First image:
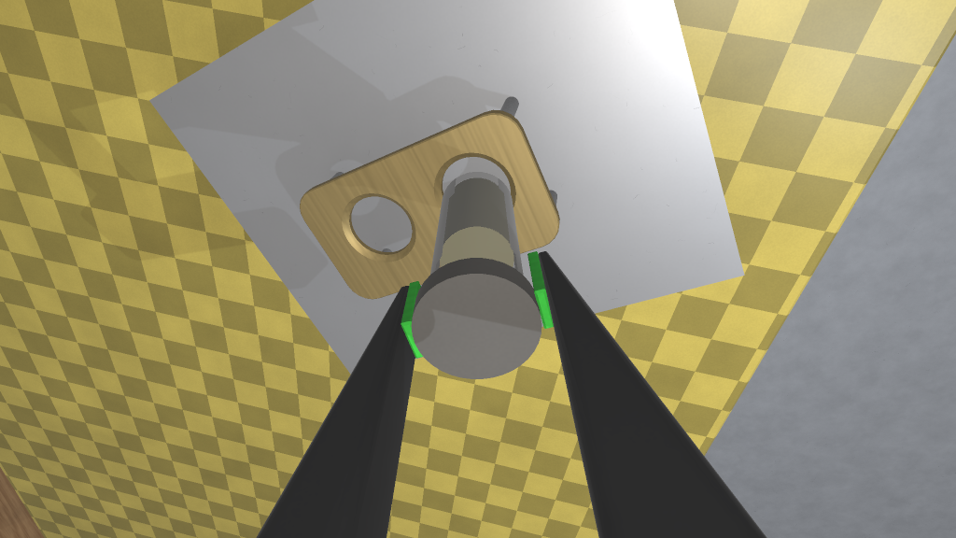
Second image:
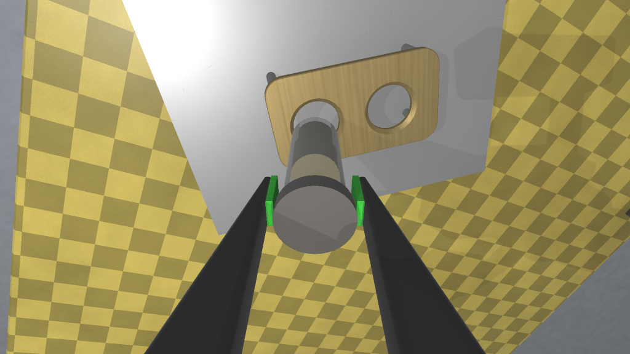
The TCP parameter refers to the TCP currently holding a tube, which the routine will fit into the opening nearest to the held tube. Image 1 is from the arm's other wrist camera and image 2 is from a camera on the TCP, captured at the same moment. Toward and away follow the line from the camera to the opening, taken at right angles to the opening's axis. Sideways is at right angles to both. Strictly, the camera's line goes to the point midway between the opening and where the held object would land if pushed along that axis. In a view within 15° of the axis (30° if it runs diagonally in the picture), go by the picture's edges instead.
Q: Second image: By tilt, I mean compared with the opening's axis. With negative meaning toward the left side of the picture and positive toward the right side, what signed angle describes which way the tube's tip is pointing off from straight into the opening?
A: +9°
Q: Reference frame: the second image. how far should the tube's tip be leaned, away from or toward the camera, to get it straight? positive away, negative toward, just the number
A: -5°
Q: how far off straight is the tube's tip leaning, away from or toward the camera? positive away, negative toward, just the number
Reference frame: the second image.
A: +5°
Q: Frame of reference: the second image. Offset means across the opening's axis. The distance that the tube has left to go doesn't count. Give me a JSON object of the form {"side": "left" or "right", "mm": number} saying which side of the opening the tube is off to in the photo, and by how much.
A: {"side": "left", "mm": 4}
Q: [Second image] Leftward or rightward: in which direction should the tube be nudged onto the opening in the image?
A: Rightward
